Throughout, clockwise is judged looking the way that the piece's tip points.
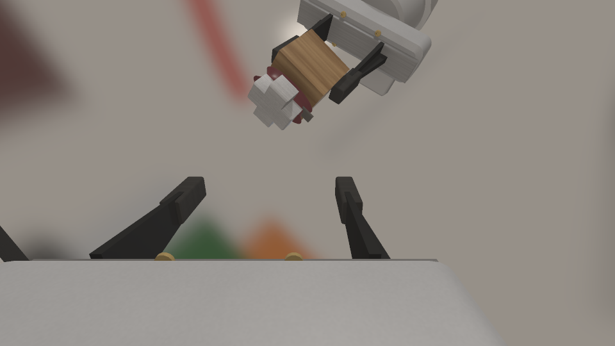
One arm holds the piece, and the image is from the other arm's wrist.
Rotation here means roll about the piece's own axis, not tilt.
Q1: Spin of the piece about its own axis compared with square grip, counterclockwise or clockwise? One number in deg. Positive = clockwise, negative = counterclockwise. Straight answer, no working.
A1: -19.6

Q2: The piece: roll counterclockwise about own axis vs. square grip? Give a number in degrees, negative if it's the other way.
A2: 19.6
